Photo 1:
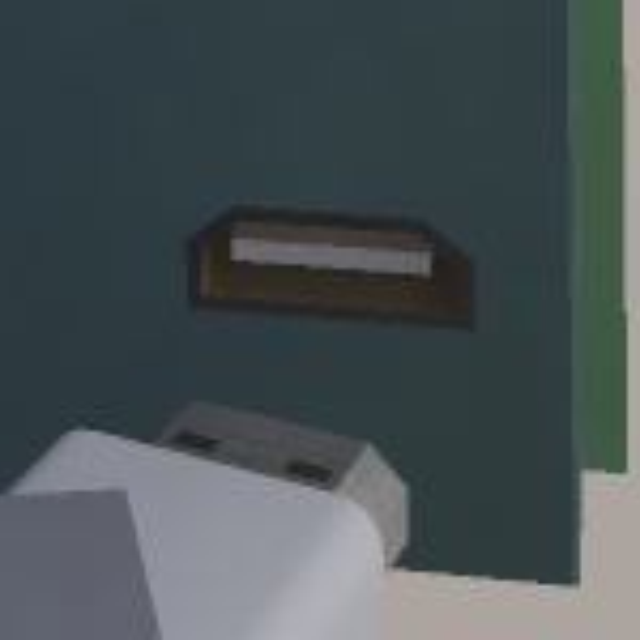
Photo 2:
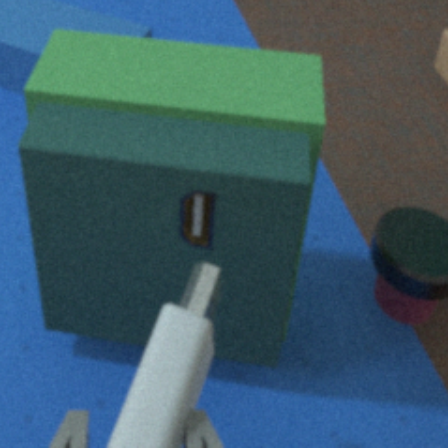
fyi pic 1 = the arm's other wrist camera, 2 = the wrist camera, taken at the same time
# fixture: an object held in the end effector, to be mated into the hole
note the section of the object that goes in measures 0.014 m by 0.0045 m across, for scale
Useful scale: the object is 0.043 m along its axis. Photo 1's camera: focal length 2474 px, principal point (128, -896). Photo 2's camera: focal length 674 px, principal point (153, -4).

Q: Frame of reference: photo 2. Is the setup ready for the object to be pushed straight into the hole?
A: Not yet. Tilt the object's tail end 13 deg to the right and 15 deg toward the viewer, pivoting on its leading end. Move the object 3.4 mm to the left and 1.4 mm toward the viewer. Then push it straight in.
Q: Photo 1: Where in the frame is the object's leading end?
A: (280, 462)
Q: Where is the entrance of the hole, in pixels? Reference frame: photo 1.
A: (329, 266)
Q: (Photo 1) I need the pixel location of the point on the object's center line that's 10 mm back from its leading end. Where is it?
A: (206, 557)
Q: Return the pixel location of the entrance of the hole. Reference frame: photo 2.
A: (197, 219)
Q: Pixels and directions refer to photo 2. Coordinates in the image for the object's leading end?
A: (208, 278)
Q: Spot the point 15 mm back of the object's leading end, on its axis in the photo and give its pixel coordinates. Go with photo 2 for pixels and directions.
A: (177, 364)
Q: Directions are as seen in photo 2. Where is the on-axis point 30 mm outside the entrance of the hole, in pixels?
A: (175, 375)
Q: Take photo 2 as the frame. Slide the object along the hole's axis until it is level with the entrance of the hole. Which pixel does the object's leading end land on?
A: (214, 227)
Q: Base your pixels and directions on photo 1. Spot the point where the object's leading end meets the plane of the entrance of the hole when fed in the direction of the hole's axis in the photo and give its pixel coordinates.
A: (304, 316)
